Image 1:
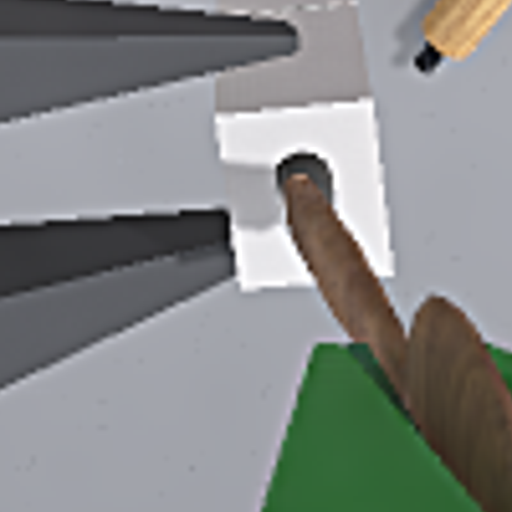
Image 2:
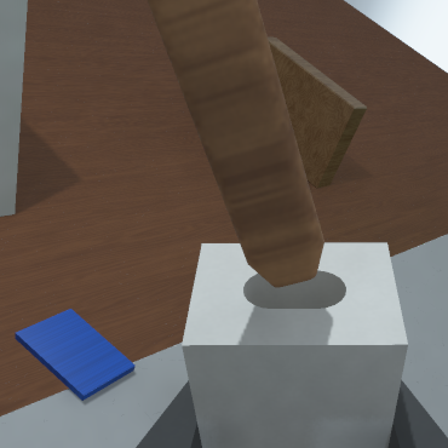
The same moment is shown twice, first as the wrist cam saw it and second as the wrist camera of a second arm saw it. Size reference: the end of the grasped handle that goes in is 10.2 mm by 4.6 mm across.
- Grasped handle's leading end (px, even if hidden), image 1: (299, 205)
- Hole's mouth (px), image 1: (305, 196)
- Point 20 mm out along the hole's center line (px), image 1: (310, 269)
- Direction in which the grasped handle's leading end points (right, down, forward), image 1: [0.00, 0.00, 1.00]
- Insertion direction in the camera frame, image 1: [0.08, -0.29, 0.95]
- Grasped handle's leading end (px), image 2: (294, 278)
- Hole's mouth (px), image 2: (294, 288)
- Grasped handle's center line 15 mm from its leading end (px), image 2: (257, 168)
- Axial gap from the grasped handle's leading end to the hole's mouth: 2.4 mm
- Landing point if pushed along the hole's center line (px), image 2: (294, 293)
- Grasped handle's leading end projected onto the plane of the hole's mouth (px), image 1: (298, 196)

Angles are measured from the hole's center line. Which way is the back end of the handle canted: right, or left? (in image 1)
It's canted right.

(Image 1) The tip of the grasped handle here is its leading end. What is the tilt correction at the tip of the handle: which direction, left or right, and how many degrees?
Right, 6°

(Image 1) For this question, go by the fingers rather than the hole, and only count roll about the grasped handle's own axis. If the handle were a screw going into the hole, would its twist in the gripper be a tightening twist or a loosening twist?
It would be a loosening twist of 8 degrees.

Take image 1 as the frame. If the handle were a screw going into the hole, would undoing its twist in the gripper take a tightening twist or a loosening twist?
It would take a tightening twist of 8 degrees.

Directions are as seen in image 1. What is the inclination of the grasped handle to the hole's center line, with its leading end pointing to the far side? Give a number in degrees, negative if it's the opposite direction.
17

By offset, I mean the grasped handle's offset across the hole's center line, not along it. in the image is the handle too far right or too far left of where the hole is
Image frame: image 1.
too far left

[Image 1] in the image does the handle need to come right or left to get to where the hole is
right

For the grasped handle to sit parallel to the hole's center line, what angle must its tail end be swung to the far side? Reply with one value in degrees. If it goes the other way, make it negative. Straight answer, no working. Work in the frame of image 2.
-7

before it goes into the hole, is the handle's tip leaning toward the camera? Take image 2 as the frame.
yes
